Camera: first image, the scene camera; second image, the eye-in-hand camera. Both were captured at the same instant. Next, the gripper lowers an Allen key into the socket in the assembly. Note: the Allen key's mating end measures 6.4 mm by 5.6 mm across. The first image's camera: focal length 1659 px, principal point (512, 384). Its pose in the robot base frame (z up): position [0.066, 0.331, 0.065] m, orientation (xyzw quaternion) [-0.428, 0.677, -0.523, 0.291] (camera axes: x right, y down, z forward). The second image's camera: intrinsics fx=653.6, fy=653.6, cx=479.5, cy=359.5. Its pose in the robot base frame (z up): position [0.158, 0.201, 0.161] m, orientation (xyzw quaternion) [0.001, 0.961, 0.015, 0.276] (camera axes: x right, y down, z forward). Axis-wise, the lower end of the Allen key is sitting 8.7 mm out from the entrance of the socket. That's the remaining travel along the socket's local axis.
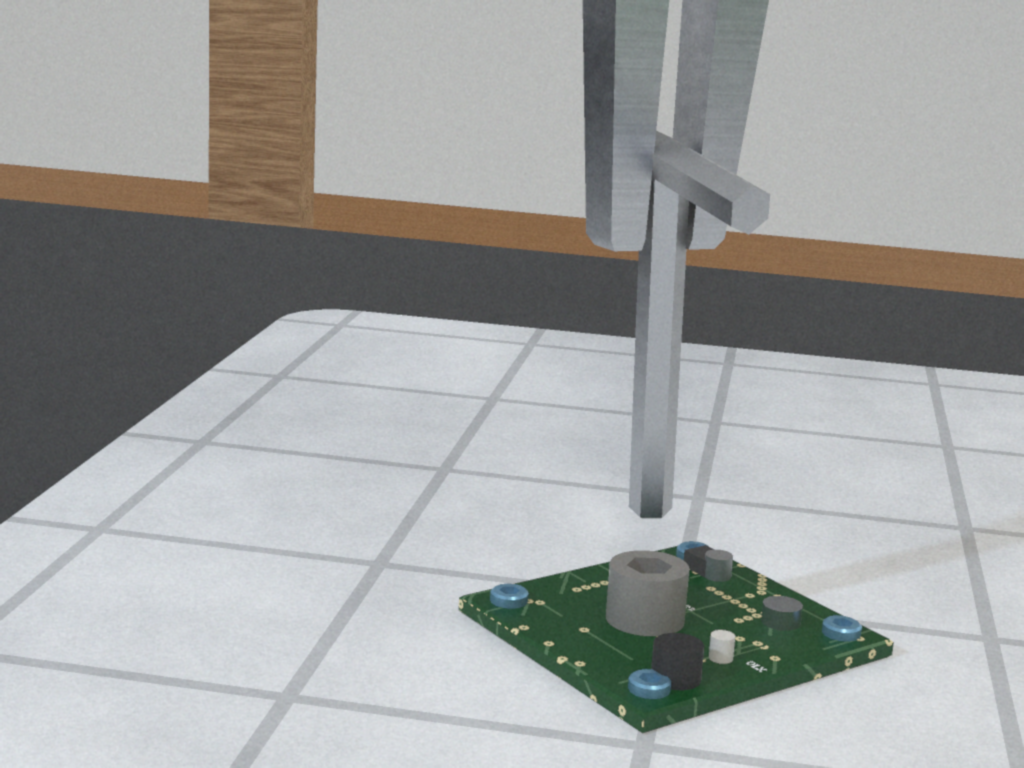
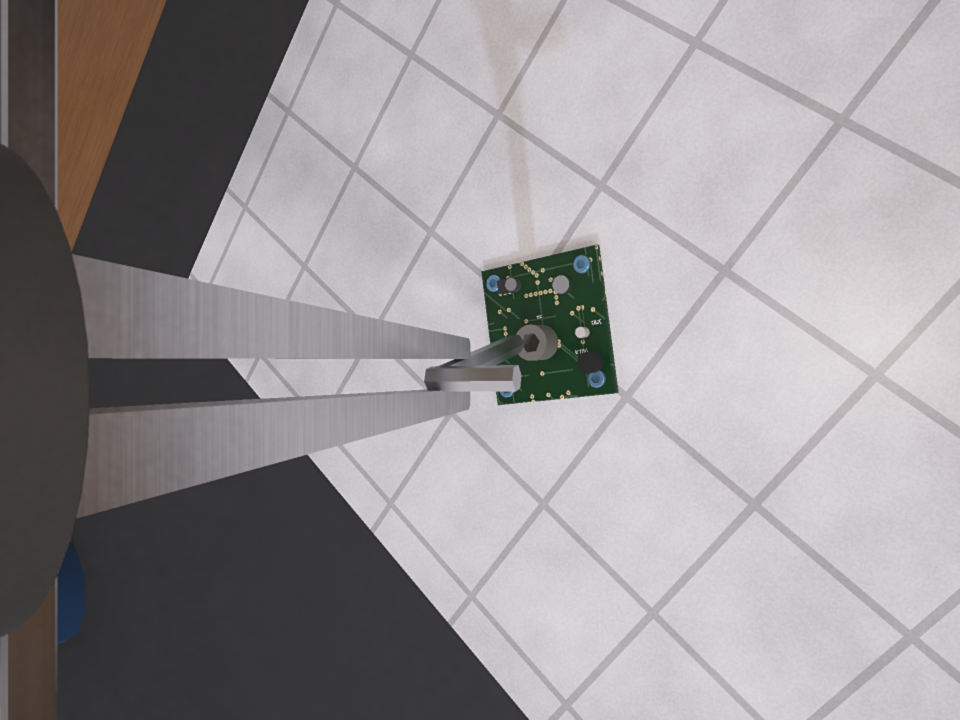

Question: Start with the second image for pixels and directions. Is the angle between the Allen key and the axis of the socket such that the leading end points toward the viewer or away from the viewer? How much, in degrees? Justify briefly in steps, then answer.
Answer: Leading end at (515, 343)
50 mm back along its center line: (450, 374)
If it were straight, that would be at (419, 345)
The difference has a component of 26.6 px toward the viewer
At about 3.25 px/mm, that's 26.6 / 3.25 = 8.2 mm
Its back end leans asin(8.2 / 50) = 9° that way, so its leading end points away from the viewer
Answer: Away, 9°

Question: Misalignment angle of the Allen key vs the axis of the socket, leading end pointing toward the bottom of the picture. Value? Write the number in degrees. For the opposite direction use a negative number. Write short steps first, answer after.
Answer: Leading end at (515, 343)
50 mm back along its center line: (450, 374)
If it were straight, that would be at (419, 345)
The difference has a component of 29.6 px toward the bottom of the picture
At about 4.0 px/mm, that's 29.6 / 4.0 = 7.4 mm
Its back end leans asin(7.4 / 50) = 9° that way, so its leading end points toward the top of the picture
Answer: -9

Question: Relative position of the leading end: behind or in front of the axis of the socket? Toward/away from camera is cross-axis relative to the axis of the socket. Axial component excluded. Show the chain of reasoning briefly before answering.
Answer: The second image: leading end at (515, 343), socket at (530, 342)
The first image: leading end at (650, 509), socket at (649, 565)
Let g be the gap along the axis, d the offset away from the second image's camera, and s the offset downward in the second image
s ≈ 0.2 mm
In the second image it looks 4.6 mm out along the axis: 0.46 g + 0.89 d = 4.6
In the first image it looks 8.2 mm out along the axis: 0.93 g + 0.31 d - 0.21 s = 8.2
Solving: g = 8.6 mm, d = 0.7 mm
Answer: Behind
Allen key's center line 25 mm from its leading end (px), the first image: (657, 359)
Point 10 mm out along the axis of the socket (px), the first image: (654, 502)
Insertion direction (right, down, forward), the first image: [-0.05, 0.96, 0.28]
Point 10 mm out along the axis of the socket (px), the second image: (515, 342)
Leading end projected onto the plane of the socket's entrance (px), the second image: (528, 343)
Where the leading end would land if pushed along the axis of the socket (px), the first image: (645, 564)
